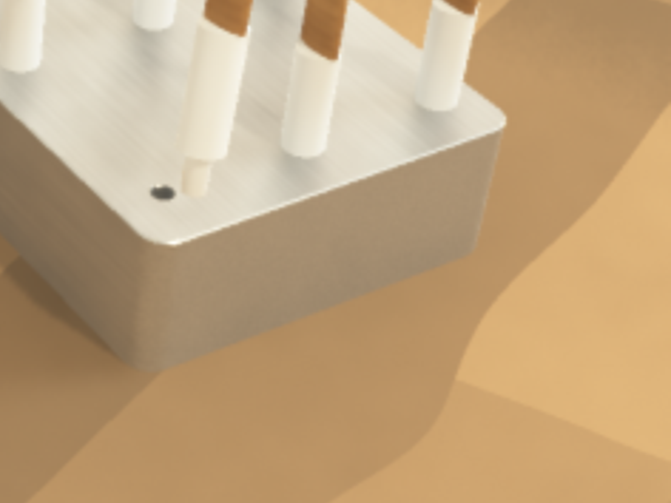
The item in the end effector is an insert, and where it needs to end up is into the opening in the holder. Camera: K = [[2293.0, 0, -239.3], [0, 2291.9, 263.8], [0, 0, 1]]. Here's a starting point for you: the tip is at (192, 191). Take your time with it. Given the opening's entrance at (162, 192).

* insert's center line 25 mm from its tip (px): (222, 36)
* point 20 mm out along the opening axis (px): (175, 93)
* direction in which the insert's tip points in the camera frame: [-0.08, 0.88, 0.47]
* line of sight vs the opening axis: 53°
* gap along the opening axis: 24 mm
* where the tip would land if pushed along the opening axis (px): (175, 315)
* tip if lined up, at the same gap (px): (177, 71)
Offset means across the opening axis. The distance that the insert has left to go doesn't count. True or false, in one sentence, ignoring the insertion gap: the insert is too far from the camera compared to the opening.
False, it is not too far from the camera.
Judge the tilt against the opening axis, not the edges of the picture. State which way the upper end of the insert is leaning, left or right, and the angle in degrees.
Right, 3 degrees
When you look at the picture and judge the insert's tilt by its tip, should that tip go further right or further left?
The tip should go further right.
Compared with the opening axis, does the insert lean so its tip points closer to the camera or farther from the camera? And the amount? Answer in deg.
closer, 12°
